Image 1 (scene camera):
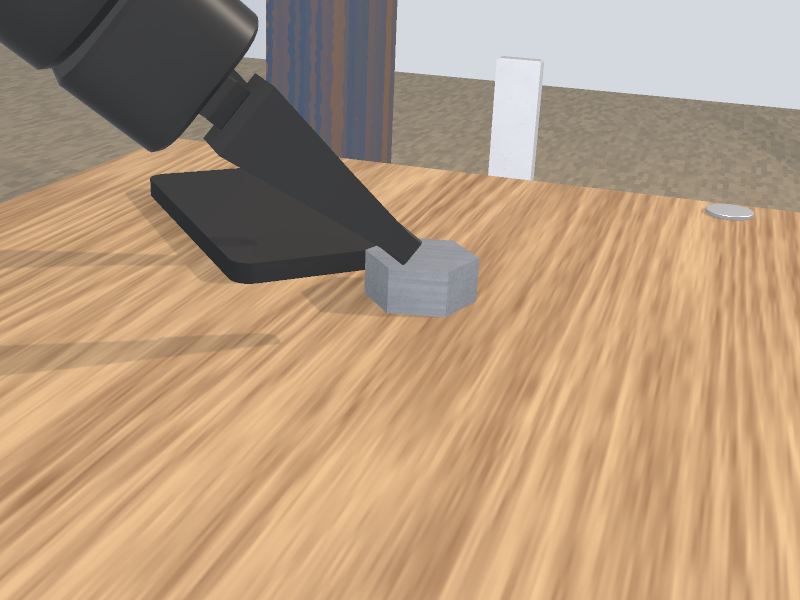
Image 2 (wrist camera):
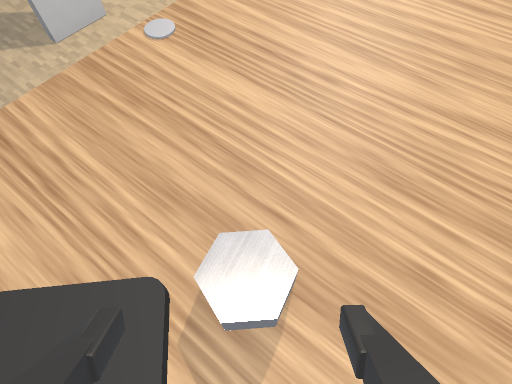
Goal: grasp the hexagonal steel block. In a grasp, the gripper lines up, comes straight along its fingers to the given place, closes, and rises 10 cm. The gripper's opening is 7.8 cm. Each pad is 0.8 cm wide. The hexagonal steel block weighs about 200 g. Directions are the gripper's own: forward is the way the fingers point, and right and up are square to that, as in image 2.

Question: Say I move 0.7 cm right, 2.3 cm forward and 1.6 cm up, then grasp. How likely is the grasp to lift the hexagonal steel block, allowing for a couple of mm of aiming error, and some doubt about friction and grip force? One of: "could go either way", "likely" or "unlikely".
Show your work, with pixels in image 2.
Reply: Open fingertips: (156, 248) and (344, 246)
Their height above the table: 3.2 cm
Way in: clear.
Between the pads: nothing. They close 1.3 cm to the side of it.
Answer: unlikely
